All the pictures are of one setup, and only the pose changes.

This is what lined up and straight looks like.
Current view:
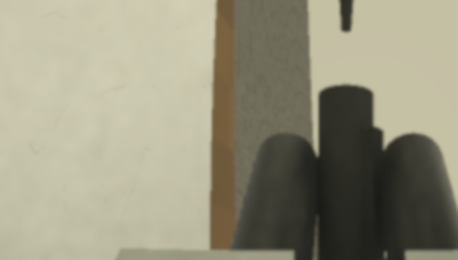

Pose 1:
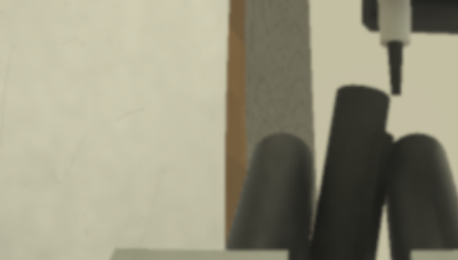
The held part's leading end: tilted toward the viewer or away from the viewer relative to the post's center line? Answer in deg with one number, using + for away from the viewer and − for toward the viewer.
0.6
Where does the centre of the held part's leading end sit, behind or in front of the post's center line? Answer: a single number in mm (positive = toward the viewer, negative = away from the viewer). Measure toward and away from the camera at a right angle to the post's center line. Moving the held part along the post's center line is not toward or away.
4
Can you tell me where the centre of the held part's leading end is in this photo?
(363, 93)
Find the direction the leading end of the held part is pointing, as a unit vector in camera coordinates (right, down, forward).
[0.15, -0.96, 0.24]
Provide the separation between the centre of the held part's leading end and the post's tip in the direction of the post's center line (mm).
1 mm

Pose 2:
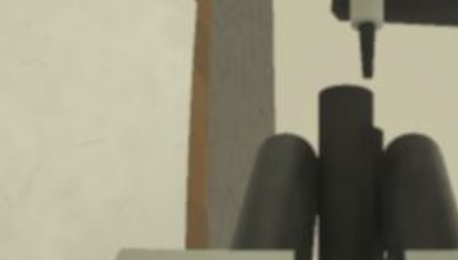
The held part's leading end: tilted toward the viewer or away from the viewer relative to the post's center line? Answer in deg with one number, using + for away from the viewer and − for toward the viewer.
-5.1
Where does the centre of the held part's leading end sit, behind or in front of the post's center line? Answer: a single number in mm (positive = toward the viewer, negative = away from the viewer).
-5
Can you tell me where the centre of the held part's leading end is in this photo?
(346, 92)
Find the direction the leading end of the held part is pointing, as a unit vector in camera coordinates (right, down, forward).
[-0.01, -0.97, 0.23]
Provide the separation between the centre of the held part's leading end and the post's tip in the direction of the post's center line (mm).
1 mm

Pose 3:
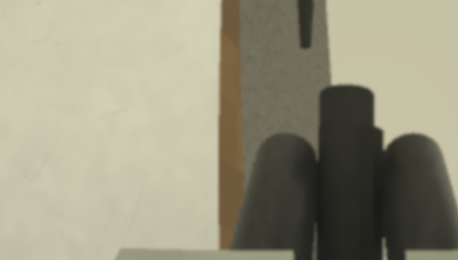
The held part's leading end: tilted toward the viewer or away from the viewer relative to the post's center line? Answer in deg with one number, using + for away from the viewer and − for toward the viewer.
-0.1
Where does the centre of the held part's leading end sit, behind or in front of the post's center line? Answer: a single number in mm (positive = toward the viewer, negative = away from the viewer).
-6
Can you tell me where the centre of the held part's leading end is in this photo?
(346, 92)
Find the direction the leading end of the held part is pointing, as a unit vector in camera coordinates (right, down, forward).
[0.01, -0.97, 0.26]
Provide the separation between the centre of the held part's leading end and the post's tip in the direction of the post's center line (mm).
6 mm
